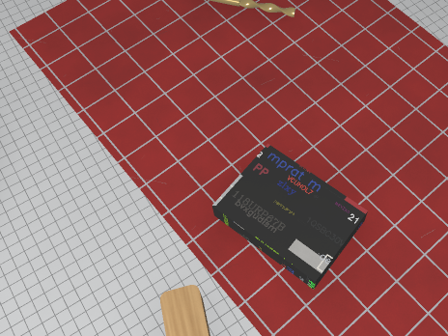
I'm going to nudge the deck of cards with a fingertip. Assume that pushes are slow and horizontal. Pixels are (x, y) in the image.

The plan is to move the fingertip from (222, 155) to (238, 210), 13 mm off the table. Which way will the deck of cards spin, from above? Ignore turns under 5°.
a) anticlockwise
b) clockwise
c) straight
a
